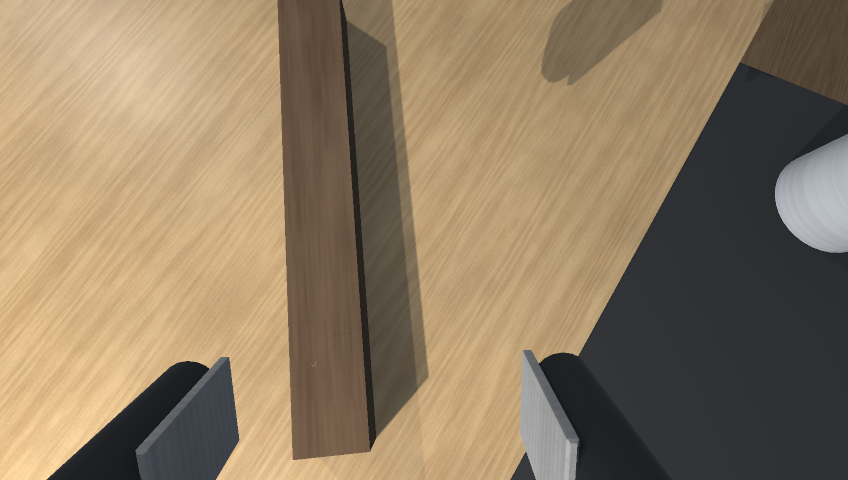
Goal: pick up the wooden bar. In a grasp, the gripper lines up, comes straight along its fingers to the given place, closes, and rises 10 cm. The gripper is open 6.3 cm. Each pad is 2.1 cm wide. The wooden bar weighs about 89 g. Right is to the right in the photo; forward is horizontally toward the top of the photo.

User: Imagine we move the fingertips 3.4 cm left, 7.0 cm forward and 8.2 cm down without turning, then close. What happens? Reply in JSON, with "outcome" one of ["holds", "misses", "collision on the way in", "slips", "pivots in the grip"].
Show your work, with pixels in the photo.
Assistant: Open fingertips: (249, 204) and (395, 201)
Their height above the table: 2.2 cm
Way in: clear.
The fingers overlap it by 0.7 cm from their tips.
Width at the pads: 2.9 cm
Once gripped, the pads press on it about 5° from head-on.
Weight: about 89 g
Center of mass: (324, 203)
The pads can hold that.
Answer: {"outcome": "holds"}
